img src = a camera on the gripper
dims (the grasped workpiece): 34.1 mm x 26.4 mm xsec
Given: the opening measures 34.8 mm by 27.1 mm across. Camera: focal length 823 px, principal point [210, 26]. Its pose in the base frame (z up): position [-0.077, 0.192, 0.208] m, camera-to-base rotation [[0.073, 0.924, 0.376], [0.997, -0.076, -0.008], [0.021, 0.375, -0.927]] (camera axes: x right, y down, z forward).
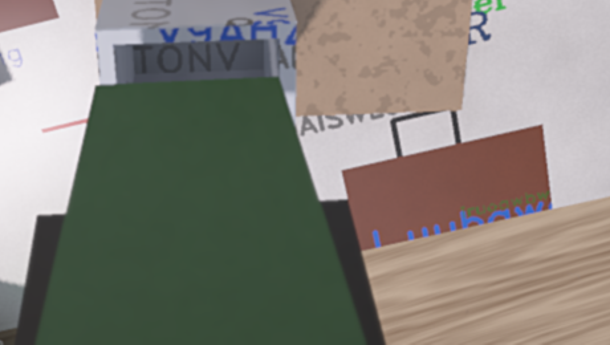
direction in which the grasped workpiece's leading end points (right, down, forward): [-0.04, -0.32, 0.95]

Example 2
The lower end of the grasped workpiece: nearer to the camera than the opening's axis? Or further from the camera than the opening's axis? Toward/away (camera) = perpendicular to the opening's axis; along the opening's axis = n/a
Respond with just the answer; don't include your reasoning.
nearer

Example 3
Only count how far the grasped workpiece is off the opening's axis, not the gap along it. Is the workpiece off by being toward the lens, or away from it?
Toward the lens, 1.0 mm.
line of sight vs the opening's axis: 27.1°

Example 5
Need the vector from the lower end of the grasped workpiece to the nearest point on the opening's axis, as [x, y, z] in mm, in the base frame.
[1.2, 1.7, 0.0]
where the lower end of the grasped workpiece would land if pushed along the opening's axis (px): [190, 95]

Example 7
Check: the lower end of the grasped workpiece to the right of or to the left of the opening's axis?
left

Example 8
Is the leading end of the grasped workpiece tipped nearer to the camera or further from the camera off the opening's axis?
further

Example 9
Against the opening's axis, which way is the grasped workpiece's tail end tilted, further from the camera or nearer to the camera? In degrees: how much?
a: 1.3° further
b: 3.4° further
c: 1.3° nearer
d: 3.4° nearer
d
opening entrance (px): [198, 99]

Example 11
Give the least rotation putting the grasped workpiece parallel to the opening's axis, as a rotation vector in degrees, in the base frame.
[1, 3, 0]
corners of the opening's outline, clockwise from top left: [112, 44], [279, 38], [279, 151], [122, 157]

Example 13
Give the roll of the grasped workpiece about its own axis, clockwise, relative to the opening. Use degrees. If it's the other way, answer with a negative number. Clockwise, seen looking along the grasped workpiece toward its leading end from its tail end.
0.1

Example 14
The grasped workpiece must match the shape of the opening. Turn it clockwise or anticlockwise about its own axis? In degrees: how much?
0.1° anticlockwise
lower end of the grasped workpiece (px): [190, 144]
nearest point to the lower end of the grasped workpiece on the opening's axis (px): [199, 149]

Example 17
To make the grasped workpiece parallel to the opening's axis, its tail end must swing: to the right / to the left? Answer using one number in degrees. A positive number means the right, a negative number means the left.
-1.2
